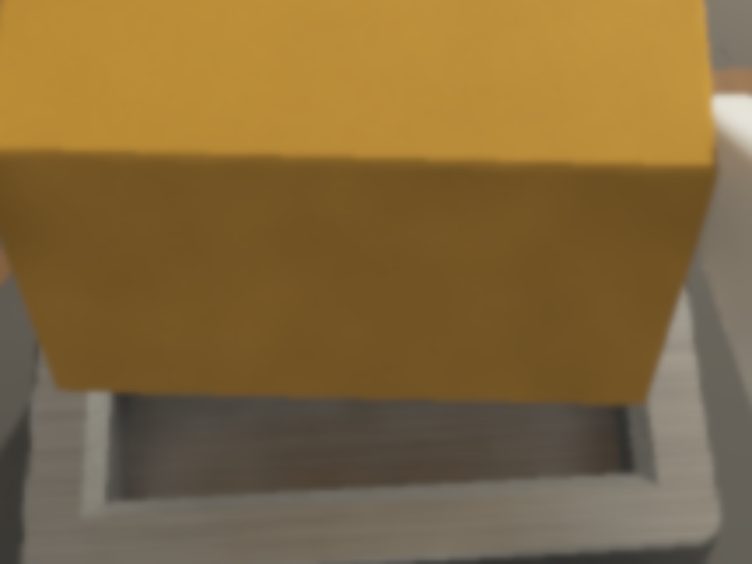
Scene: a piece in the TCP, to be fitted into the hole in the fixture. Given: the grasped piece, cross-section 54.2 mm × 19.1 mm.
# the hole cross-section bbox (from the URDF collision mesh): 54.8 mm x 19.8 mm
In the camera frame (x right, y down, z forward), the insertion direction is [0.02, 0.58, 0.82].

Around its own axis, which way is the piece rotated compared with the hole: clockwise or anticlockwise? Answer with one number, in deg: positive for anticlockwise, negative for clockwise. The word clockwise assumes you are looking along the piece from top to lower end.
-4
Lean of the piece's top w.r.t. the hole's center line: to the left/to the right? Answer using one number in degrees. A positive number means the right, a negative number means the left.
+2
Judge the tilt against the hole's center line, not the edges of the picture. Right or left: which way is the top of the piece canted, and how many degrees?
Right, 2 degrees
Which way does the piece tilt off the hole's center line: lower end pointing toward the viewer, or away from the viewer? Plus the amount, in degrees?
Toward, 1°
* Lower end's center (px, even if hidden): [355, 303]
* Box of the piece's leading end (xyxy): [63, 210, 639, 401]
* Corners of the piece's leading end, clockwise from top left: [88, 210], [628, 223], [639, 401], [63, 388]
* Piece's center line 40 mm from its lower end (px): [350, 85]
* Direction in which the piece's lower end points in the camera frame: [-0.02, 0.60, 0.80]
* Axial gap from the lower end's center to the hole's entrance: 22.1 mm
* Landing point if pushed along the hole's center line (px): [364, 386]
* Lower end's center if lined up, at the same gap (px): [357, 304]
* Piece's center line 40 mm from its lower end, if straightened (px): [332, 97]
